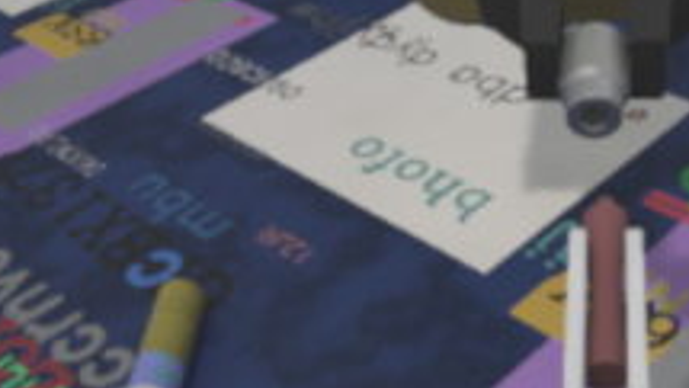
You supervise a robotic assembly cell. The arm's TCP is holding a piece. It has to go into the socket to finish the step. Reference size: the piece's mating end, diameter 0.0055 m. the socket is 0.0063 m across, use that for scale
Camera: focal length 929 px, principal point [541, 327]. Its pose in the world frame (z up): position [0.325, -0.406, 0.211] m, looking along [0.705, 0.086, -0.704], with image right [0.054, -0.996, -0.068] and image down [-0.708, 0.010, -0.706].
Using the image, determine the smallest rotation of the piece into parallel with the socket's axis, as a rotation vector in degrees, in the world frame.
[0, -4, 0]

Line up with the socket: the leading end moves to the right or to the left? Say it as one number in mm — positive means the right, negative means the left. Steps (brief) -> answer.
Leading end at [605, 201], socket at [594, 118]
Gap along the axis ≈ 20.9 mm
Pushed straight in, it lands at [605, 131]
Its miss has a component of 11.7 px to the right
Scale that way ≈ 4.64 px/mm
Offset = 11.7 / 4.64 = 2.5 mm
=> -2.5

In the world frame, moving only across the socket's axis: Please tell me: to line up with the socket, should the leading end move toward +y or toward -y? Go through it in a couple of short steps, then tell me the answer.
Move to the right ≈ -2.5 mm, along [0.00, -1.00, -0.03]
Move away from the viewer ≈ -3.7 mm, along [0.16, 0.03, -0.99]
y: -2.5 × -1.0 + -3.7 × 0.03 = 2.4 mm
=> +y

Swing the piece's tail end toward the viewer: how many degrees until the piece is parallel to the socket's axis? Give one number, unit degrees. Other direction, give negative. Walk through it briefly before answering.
If it were straight, the piece would be seen about 46° from end-on
It's seen about 42° from end-on
Its tail end leans 46 - 42 = 4° toward the viewer, so its leading end points away from the viewer
=> -4

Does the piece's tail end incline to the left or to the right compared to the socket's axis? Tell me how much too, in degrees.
0°

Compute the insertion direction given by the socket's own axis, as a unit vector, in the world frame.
[0.99, 0.00, 0.16]
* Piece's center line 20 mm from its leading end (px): [605, 272]
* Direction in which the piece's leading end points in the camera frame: [0.04, -0.77, 0.64]
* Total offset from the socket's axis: 4.4 mm
